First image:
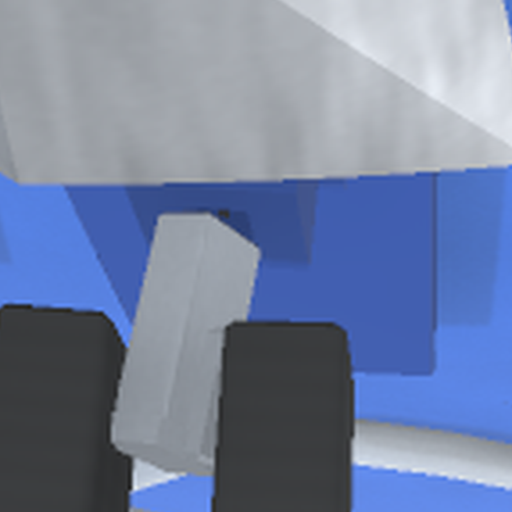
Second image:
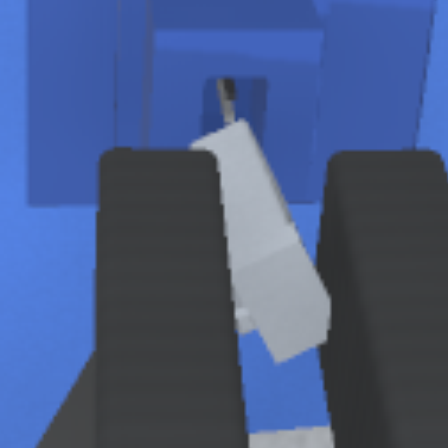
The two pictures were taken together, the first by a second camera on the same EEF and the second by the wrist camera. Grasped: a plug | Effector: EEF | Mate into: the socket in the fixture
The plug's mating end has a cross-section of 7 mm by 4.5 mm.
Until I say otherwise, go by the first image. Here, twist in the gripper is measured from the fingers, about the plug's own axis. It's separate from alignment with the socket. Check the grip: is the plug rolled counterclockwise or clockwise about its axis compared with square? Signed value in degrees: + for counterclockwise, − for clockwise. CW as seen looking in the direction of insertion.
+26.8

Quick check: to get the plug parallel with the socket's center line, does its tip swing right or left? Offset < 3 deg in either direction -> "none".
left

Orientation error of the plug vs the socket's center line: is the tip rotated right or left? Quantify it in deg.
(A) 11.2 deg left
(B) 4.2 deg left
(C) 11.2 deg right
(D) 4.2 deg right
D

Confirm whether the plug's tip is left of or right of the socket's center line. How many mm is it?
left, 0.6 mm

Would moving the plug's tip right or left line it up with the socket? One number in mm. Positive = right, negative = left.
+0.6

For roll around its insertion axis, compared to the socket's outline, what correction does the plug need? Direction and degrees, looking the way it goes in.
Clockwise 26.6°

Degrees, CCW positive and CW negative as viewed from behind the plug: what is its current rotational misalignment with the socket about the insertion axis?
26.6°

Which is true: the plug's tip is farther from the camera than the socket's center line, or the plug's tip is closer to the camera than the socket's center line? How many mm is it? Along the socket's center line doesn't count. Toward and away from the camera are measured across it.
closer, 3.0 mm

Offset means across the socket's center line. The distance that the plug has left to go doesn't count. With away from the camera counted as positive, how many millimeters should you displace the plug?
3.0 mm

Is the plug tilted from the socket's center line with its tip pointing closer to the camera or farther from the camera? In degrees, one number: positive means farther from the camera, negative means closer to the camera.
-2.8

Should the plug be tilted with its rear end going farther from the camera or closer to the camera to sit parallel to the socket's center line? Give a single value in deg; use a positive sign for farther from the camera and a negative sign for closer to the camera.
-2.8

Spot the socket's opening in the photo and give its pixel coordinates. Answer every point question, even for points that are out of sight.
[219, 228]

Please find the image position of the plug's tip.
[210, 230]

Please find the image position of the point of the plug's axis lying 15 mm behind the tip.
[168, 425]

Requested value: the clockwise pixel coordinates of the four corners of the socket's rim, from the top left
[181, 206], [247, 211], [256, 249], [194, 244]

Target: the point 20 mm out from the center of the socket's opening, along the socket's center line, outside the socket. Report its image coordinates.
[187, 485]

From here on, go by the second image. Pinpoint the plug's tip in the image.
[234, 165]

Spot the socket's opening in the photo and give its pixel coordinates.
[233, 119]

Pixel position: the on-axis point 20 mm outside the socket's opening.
[270, 285]

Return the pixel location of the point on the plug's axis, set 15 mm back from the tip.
[279, 281]

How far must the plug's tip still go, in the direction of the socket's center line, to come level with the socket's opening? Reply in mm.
1.5 mm

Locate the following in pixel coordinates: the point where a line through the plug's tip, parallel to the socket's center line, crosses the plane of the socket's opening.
[232, 154]

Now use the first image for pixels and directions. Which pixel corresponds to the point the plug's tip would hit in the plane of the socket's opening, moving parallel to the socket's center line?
[213, 211]
